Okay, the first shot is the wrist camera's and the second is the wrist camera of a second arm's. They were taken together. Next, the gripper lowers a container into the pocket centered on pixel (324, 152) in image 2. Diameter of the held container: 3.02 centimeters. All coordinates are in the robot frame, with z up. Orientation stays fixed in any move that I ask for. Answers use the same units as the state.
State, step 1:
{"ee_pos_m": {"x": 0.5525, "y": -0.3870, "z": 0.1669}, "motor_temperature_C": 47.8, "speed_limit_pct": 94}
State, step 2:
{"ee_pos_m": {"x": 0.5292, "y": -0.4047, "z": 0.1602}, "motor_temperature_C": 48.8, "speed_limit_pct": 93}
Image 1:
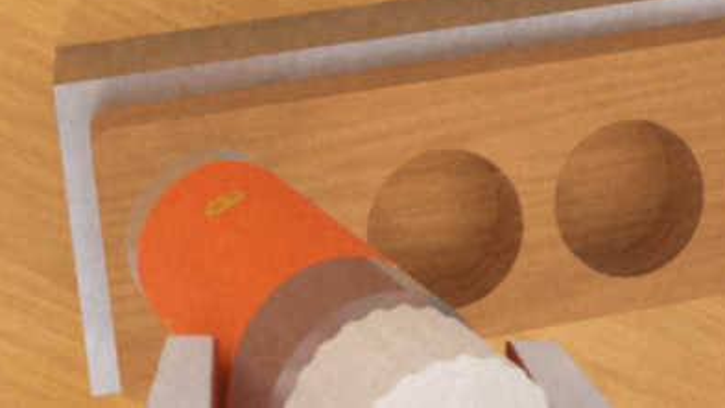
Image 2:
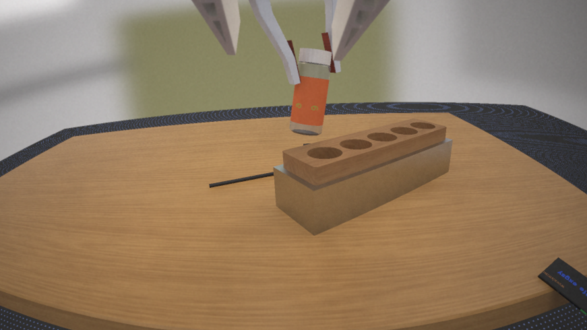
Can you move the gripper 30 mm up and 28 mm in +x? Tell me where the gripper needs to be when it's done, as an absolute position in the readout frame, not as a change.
{"x": 0.5572, "y": -0.4047, "z": 0.1902}
